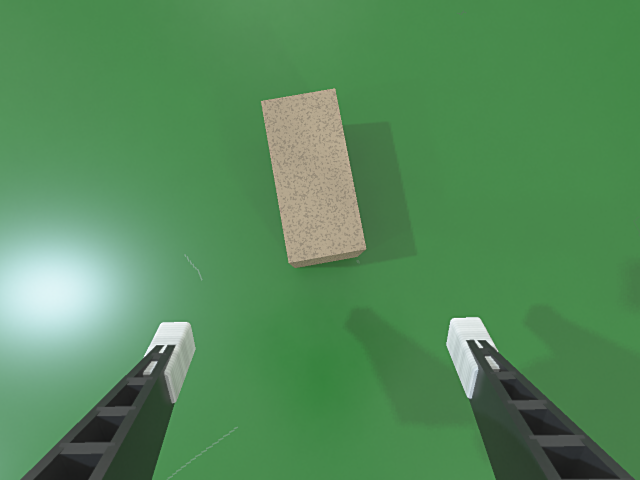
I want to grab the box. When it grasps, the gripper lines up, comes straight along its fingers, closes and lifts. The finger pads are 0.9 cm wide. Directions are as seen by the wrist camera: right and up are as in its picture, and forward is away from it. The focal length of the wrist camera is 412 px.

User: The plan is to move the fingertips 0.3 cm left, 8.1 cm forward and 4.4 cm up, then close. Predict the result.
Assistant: It's held firmly, and lifts cleanly.

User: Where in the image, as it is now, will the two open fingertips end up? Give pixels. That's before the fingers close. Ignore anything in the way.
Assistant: [235, 216] and [394, 214]
